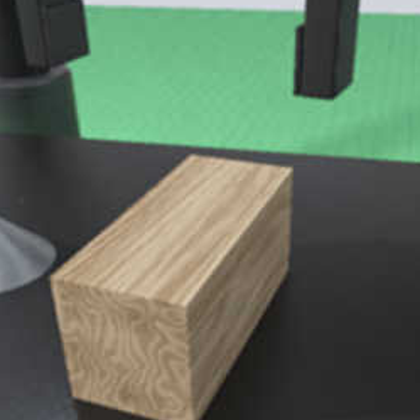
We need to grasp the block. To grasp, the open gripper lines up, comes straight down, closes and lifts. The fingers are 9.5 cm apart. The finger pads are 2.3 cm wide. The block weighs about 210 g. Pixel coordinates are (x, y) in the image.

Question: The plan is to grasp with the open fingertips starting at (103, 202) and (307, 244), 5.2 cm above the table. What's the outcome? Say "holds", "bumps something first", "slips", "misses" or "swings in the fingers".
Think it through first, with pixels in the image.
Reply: Way in: clear.
The fingers overlap it by 0.4 cm from their tips.
Width at the pads: 5.3 cm
Once gripped, the pads press on it head-on.
Weight: about 210 g
Center of mass: (192, 272), 0.2 cm horizontally from the middle of where it's gripped
The pads can hold that.
Answer: holds
